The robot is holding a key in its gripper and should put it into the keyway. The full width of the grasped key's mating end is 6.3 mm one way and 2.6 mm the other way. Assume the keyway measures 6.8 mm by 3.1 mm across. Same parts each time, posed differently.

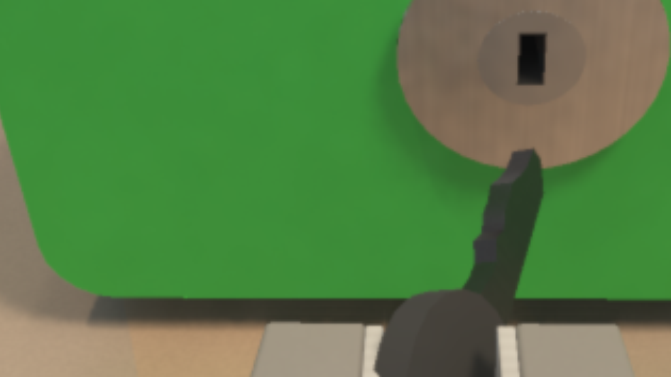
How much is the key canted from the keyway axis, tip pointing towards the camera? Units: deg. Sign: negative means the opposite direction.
11.1

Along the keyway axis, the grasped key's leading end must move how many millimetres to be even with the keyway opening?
9.7 mm

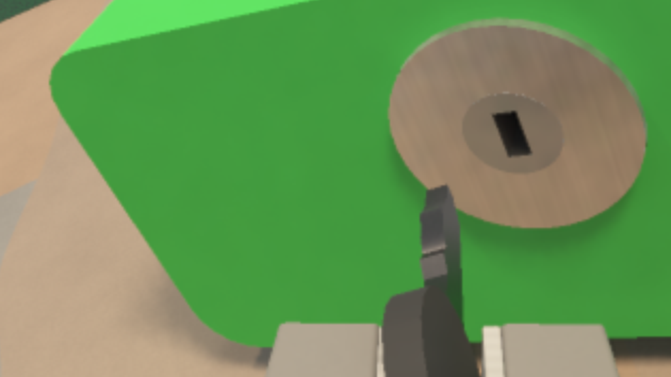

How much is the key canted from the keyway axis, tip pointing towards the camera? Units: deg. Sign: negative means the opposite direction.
-9.2

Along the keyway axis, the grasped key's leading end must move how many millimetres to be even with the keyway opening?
9.9 mm

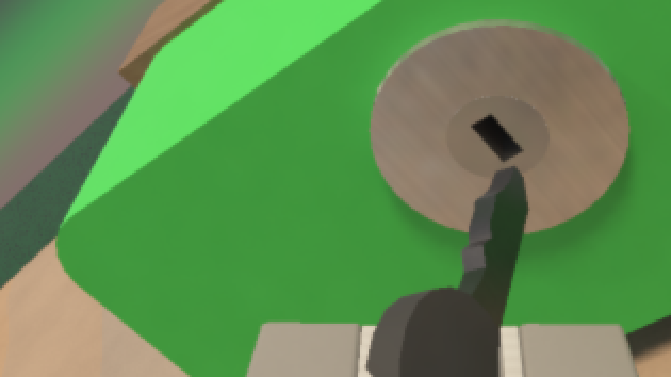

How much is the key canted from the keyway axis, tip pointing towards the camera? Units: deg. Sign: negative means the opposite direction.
5.0

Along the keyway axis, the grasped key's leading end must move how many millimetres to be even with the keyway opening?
8.6 mm

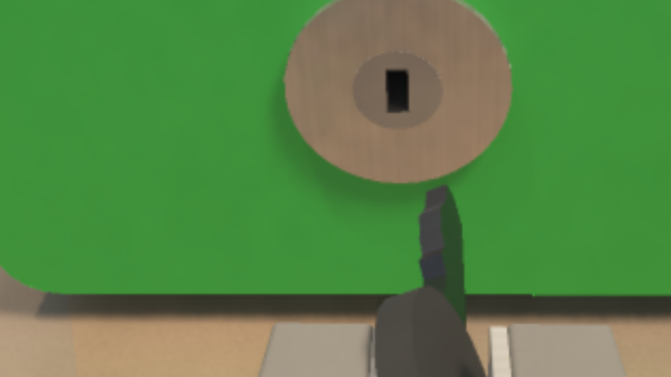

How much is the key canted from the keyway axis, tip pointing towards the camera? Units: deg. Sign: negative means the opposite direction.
0.3

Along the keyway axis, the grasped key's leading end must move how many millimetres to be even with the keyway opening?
23.2 mm

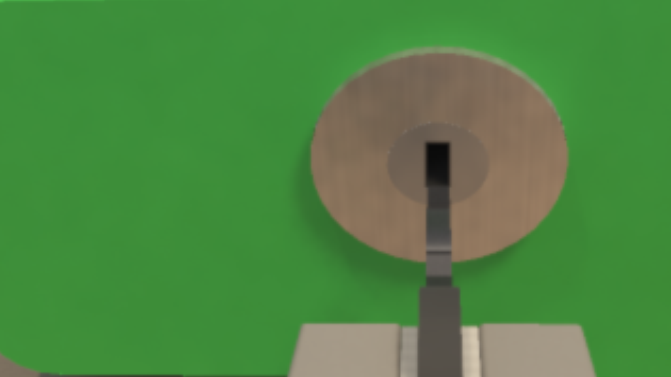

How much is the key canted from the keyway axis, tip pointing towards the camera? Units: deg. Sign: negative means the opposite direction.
0.0

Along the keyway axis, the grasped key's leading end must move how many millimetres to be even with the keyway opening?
5.6 mm

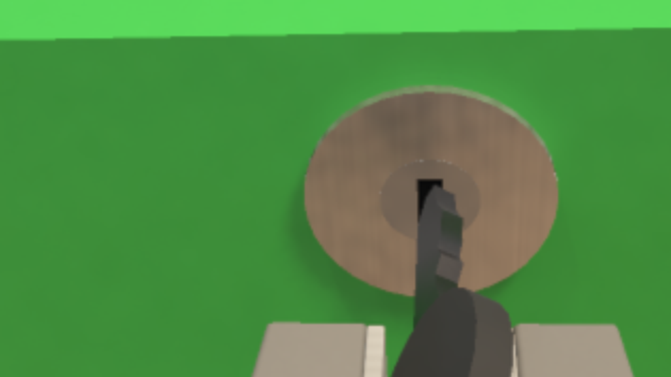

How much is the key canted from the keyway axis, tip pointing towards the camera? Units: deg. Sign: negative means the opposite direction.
0.5

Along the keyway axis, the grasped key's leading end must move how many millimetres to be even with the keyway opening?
4.4 mm
